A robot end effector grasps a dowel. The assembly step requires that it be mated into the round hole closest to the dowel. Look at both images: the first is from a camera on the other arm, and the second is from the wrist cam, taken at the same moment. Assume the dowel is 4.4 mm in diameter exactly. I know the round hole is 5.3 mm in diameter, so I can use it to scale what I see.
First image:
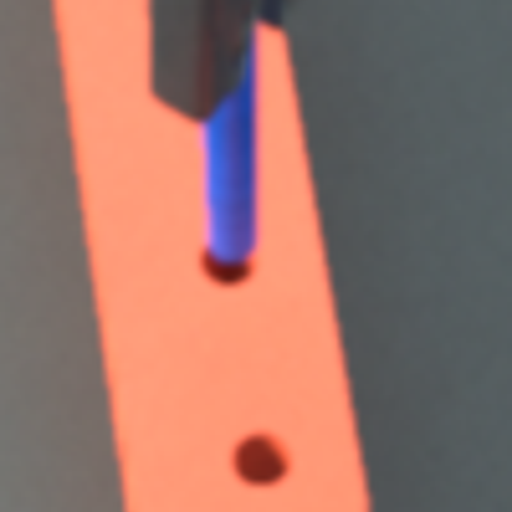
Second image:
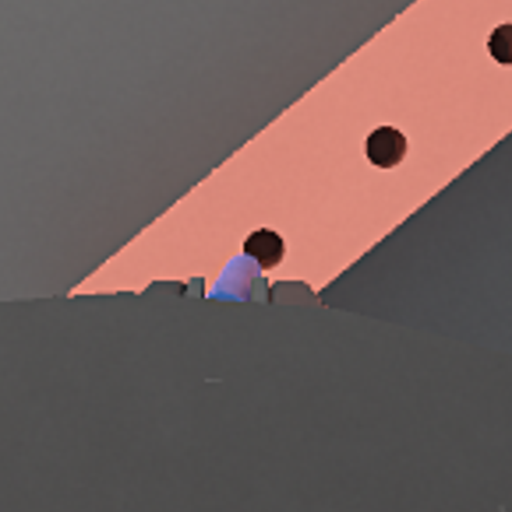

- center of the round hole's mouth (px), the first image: (228, 260)
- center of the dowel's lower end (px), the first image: (233, 239)
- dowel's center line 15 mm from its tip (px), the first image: (231, 151)
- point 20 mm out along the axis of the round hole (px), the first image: (229, 144)
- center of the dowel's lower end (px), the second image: (242, 272)
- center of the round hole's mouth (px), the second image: (264, 249)
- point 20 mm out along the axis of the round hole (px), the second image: (264, 262)
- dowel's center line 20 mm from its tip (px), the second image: (235, 288)
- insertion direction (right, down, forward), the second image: [0.00, -0.06, 1.00]
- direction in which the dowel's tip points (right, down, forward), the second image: [0.03, -0.06, 1.00]
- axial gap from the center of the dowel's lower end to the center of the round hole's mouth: 0.010 m
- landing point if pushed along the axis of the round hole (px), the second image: (243, 265)
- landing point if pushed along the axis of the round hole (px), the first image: (232, 292)

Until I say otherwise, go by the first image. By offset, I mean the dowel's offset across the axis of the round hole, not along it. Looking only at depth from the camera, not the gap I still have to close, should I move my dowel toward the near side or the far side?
Toward the far side.

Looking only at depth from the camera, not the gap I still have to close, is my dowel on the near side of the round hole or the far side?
It's on the near side.

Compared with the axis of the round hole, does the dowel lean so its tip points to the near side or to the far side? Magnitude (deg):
1° to the far side

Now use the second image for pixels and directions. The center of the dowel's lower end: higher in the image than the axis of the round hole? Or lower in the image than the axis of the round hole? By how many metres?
0.002 m lower

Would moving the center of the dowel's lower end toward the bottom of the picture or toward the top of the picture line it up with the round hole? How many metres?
0.002 m up
